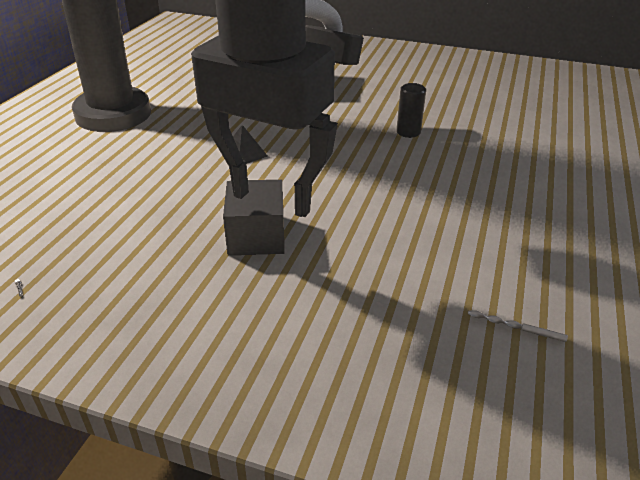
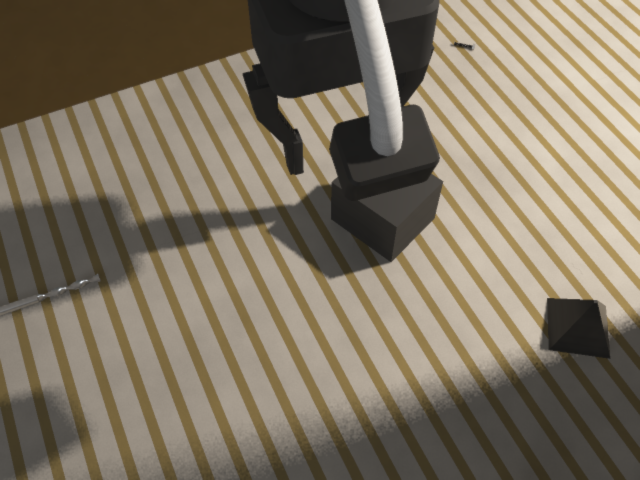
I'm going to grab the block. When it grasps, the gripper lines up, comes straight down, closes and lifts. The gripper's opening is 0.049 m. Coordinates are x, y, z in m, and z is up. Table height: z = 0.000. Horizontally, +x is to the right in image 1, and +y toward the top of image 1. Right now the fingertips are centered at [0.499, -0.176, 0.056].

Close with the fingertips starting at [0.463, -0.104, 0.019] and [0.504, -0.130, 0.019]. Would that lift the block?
No
